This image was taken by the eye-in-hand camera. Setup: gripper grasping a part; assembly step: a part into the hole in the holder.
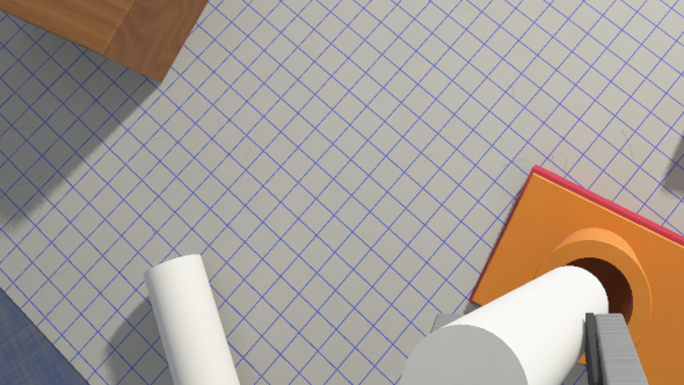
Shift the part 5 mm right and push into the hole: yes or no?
No. Swing the part's rear end 8° right, pivoting on its leading end. Then make that move, and guide it straight in.
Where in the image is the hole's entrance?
(590, 301)
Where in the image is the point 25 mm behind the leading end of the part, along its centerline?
(550, 321)
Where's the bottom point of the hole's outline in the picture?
(590, 346)
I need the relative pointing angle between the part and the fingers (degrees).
30
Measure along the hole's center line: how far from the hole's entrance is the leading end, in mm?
Hard to tell from nearly end-on: probably 0 to 19 mm. A side view would help.
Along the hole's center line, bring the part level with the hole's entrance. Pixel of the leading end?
(571, 299)
